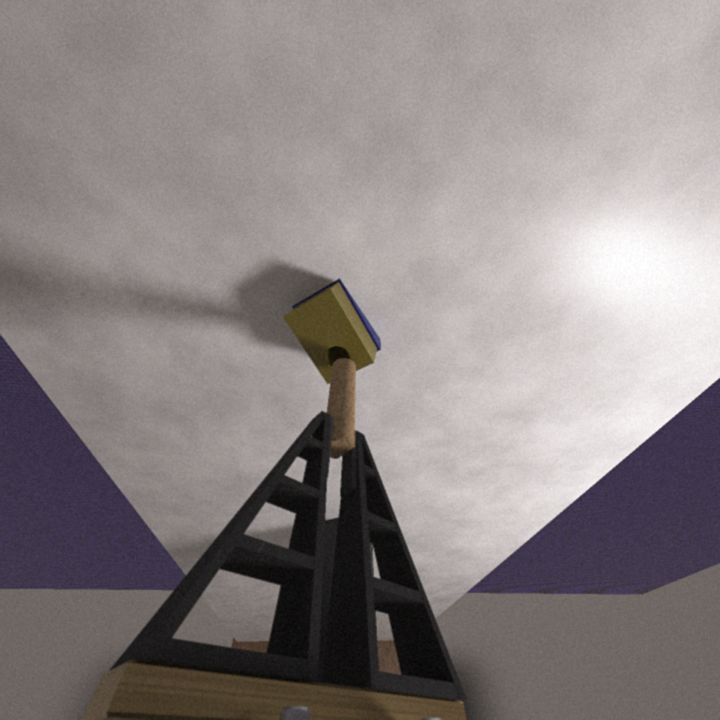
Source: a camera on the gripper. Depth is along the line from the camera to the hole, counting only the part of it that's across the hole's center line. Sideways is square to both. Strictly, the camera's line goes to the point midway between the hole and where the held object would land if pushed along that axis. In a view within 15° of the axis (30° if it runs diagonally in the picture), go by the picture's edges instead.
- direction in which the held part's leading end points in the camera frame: [0.00, -0.59, 0.80]
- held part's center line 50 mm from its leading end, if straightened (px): [323, 419]
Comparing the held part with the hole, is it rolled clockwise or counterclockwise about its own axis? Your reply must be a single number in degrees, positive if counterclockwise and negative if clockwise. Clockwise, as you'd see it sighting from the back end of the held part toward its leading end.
18.4
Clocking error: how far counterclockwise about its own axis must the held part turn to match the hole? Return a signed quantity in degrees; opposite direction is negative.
-18.4
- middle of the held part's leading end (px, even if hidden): [344, 367]
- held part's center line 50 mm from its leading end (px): [339, 438]
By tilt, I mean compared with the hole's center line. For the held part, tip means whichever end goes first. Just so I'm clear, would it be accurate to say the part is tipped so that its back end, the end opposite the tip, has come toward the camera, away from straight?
No
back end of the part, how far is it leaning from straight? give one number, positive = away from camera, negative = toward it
+8.5°
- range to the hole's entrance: 17.1 cm
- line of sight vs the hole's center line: 26.5°
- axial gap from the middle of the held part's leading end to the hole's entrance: 4.6 mm
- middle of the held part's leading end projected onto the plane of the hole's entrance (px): [345, 364]
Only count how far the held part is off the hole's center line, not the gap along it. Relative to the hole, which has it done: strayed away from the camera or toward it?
away
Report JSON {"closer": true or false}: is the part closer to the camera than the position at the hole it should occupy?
{"closer": false}
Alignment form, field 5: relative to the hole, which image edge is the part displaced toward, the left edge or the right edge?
Right edge
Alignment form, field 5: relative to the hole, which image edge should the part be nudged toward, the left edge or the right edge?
Left edge
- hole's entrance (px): [336, 357]
